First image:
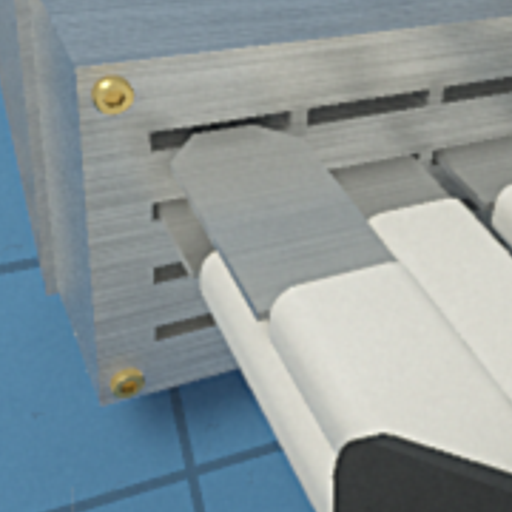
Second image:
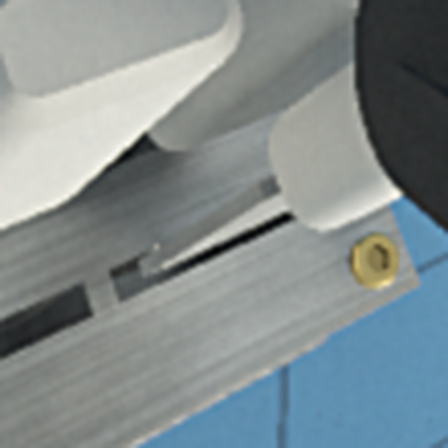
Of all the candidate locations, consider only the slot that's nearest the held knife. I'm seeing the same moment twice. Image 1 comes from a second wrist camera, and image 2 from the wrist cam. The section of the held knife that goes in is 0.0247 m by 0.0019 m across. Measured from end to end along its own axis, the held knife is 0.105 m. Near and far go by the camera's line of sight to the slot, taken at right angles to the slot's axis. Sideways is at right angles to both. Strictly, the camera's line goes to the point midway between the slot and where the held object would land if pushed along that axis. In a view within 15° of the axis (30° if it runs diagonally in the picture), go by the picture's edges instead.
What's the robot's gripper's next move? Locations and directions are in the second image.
It's lined up and straight, so push it straight in.
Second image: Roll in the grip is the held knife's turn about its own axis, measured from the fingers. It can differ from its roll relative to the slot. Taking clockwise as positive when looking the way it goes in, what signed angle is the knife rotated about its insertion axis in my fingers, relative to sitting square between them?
-9°
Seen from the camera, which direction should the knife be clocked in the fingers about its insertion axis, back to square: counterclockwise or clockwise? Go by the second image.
clockwise
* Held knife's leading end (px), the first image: (223, 131)
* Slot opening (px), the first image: (223, 130)
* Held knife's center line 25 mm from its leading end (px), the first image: (275, 207)
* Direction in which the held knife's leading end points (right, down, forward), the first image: [-0.49, -0.53, 0.69]
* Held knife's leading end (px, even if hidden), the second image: (212, 239)
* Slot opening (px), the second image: (212, 240)
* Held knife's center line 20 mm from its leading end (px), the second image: (267, 205)
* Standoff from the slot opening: 0.2 mm
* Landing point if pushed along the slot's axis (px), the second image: (211, 240)
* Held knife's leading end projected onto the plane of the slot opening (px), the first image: (223, 131)
